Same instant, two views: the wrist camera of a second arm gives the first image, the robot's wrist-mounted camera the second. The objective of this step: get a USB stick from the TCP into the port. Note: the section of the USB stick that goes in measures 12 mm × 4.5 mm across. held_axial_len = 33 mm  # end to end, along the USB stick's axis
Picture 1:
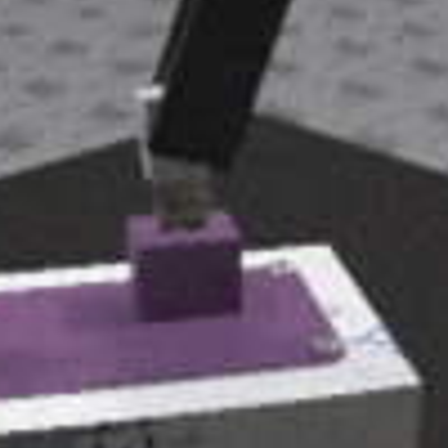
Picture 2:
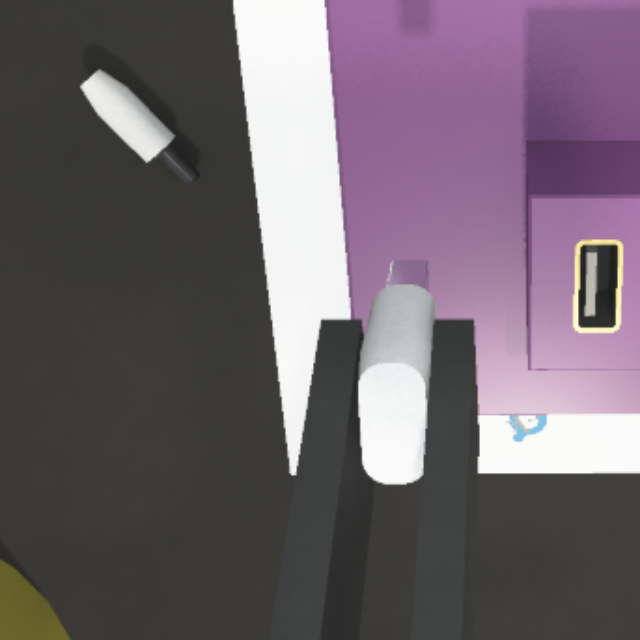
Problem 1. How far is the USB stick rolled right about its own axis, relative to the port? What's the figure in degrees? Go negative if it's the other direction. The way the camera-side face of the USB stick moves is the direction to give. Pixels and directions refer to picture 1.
0.0
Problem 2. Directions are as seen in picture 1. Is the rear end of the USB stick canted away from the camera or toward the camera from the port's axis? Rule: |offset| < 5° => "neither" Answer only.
neither
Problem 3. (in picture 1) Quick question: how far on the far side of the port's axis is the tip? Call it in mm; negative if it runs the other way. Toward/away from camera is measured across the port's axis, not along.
-24.4
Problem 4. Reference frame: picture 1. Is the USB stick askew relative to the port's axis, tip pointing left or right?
right
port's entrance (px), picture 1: (183, 227)
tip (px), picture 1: (184, 221)
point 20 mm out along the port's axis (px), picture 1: (181, 154)
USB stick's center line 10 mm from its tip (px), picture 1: (178, 182)
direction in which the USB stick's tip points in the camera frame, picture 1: [0.12, 0.92, 0.36]
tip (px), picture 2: (411, 305)
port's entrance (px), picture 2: (598, 287)
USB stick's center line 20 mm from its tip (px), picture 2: (401, 372)
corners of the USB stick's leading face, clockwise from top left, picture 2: (391, 259), (428, 259), (431, 349), (396, 350)
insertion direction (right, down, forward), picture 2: [-0.01, -0.48, 0.88]
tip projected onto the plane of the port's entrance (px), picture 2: (418, 263)
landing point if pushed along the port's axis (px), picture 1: (185, 268)
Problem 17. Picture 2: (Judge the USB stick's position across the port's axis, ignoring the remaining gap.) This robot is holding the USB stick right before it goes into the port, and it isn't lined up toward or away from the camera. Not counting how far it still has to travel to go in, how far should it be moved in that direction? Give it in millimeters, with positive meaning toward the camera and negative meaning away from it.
-3.5 mm
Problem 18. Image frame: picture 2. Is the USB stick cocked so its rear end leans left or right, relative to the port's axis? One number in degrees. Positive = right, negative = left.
1.4
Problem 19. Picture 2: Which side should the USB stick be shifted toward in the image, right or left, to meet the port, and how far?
Right, 24.1 mm
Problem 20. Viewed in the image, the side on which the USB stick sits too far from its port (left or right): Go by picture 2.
Left
